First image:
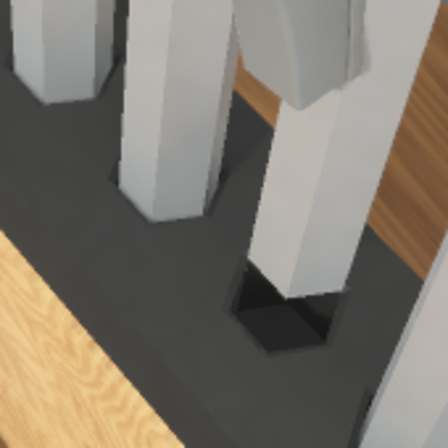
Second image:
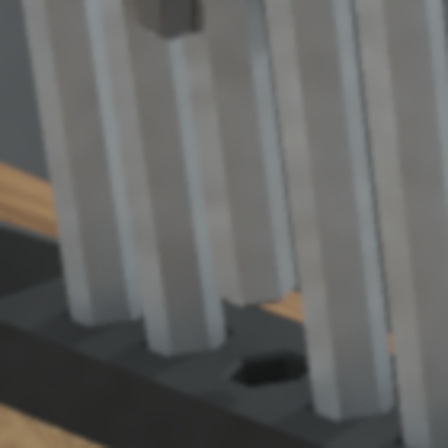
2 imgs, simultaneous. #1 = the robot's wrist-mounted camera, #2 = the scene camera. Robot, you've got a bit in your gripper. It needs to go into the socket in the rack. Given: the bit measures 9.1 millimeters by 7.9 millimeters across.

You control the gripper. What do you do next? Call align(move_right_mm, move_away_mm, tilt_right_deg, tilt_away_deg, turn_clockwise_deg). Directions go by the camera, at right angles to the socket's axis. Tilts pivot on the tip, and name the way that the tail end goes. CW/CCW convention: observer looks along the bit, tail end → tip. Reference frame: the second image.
align(0.2, -0.3, 0, 0, 0)
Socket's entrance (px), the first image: (286,298)
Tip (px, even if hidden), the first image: (302,252)
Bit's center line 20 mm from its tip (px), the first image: (339,121)
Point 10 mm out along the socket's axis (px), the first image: (301,244)
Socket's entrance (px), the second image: (268,368)
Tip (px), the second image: (257,295)
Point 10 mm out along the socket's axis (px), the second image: (258,287)
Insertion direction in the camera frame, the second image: [0.05, 0.90, 0.44]
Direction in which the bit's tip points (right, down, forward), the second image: [0.05, 0.90, 0.44]
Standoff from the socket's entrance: 9.0 mm
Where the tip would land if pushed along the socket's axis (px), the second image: (267,367)
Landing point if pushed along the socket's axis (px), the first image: (289,301)
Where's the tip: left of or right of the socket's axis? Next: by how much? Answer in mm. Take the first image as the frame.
0.3 mm right
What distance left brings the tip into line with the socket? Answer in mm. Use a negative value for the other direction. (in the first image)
0.3
